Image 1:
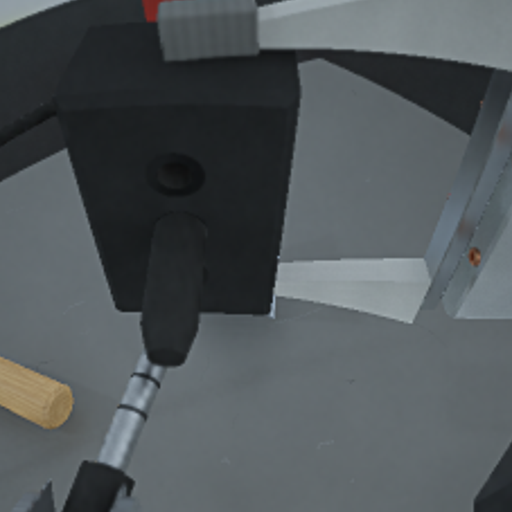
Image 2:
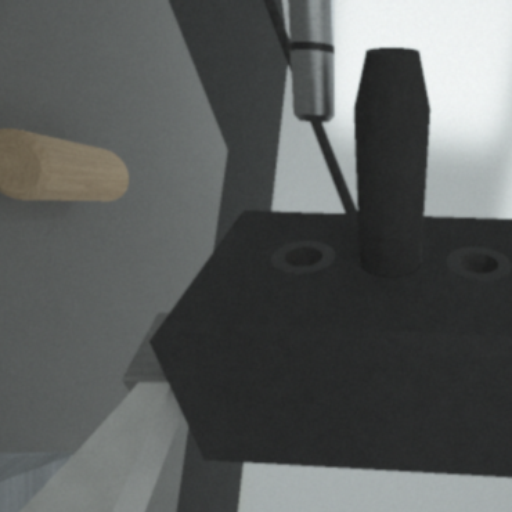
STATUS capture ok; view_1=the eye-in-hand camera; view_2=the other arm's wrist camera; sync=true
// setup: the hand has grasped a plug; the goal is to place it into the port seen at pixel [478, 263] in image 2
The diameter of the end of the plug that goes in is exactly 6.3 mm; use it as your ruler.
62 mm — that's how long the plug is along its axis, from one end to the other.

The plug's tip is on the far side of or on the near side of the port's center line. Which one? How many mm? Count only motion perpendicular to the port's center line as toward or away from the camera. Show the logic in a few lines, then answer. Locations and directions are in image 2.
Image 2: leading end at (314, 121), port at (478, 263)
Image 1: leading end at (161, 344), port at (175, 175)
Let g be the gap along the axis, d the offset away from image 2's camera, and s the offset to the right in image 2
s ≈ -27.9 mm
In image 2 it looks 18.1 mm out along the axis: 0.86 g + 0.5 d + 0.1 s = 18.1
In image 1 it looks 2.0 mm across the axis (right is positive): -0.98 d - 0.2 s = 2.0
Solving: g = 22.2 mm, d = 3.7 mm
Answer: 3.7 mm to the far side
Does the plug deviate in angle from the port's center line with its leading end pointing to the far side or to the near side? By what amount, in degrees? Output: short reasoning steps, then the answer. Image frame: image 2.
If it were straight, the plug would be seen about 75° from end-on
It's seen about 90° from end-on
Its tail end leans 90 - 75 = 15° to the far side, so its leading end points to the near side
Answer: 15° to the near side
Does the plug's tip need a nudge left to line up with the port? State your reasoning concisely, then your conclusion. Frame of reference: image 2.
Leading end at (314, 121), port at (478, 263)
Gap along the axis ≈ 22.2 mm
Pushed straight in, it lands at (326, 248)
Its miss has a component of 152.4 px left
Scale that way ≈ 5.46 px/mm
Offset = 152.4 / 5.46 = 27.9 mm
Answer: no
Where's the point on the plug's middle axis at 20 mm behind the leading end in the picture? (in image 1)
(126, 427)
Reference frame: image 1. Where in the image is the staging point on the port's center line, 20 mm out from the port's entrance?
(163, 251)
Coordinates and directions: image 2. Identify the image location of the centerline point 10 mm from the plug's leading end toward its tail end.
(312, 45)
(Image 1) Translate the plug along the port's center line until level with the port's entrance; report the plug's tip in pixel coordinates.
(170, 264)
